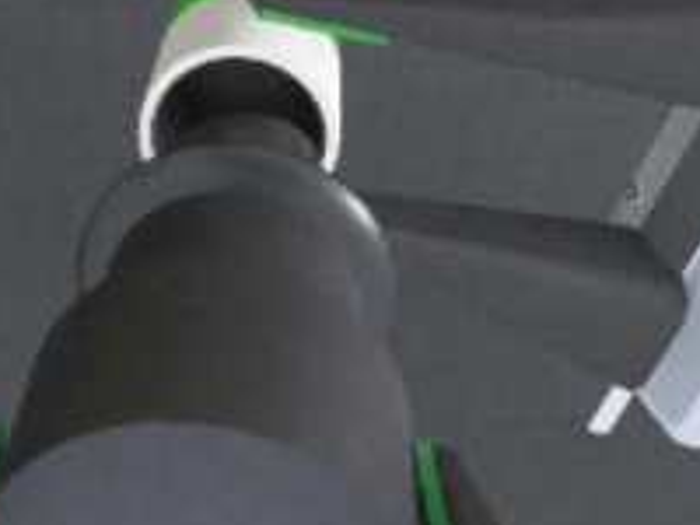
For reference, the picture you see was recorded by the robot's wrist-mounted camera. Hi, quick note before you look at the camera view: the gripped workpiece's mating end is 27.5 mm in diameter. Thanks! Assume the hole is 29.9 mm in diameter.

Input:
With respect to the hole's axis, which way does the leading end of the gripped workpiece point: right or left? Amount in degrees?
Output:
0 deg
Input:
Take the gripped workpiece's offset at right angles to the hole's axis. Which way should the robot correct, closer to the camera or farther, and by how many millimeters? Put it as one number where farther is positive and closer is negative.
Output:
-2.1 mm
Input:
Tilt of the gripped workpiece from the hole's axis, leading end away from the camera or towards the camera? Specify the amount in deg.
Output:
0 deg
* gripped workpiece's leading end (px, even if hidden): (245, 180)
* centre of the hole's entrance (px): (237, 137)
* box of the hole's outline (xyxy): [155, 61, 321, 210]
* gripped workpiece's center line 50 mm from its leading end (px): (224, 344)
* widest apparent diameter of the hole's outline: 167 px
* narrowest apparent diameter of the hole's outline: 147 px
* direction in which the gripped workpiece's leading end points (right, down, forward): [0.18, -0.40, 0.90]
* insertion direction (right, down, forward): [0.18, -0.40, 0.90]
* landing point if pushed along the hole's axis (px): (249, 149)
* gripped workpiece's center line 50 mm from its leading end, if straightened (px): (224, 344)
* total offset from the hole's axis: 3.2 mm
